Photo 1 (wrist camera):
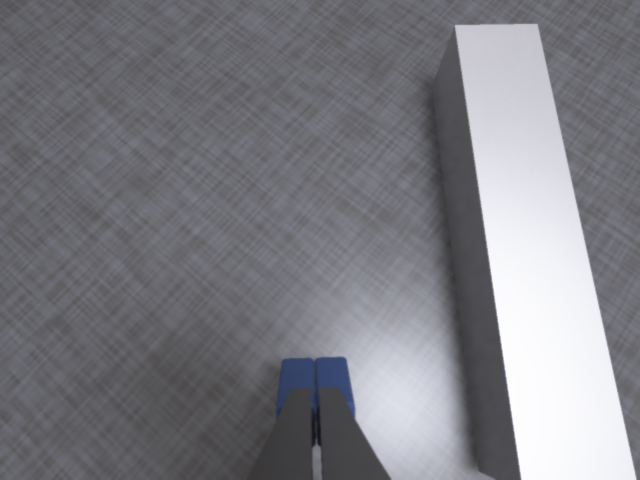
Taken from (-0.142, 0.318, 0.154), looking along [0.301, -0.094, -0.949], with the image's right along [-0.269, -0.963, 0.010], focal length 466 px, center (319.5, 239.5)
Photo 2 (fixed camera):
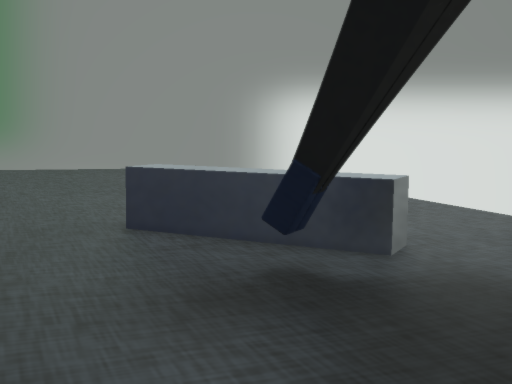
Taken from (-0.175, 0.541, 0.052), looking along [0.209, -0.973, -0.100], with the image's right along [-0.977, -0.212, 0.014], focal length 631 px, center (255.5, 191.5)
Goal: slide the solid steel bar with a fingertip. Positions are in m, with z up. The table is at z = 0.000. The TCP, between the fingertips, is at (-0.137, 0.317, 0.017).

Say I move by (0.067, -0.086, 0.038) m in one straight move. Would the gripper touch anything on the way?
No.

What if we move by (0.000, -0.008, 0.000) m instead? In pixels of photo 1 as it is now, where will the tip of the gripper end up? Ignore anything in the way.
(341, 367)
